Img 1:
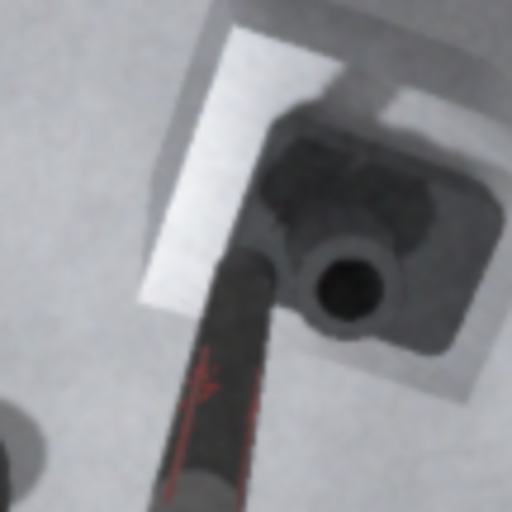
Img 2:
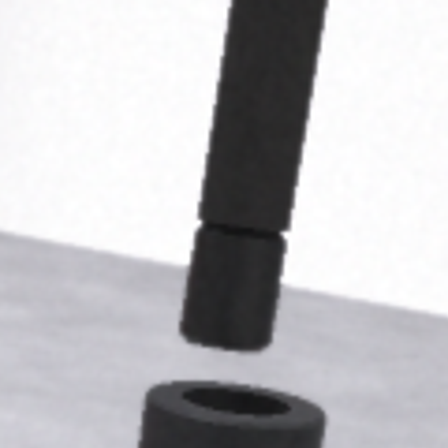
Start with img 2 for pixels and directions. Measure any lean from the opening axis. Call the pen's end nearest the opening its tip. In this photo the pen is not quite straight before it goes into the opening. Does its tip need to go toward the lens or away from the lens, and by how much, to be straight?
Away from the lens, 6°

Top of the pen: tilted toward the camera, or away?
Away

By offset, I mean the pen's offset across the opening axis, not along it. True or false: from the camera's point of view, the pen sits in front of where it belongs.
False

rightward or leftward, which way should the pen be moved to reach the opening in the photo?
rightward

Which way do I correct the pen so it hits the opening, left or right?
right
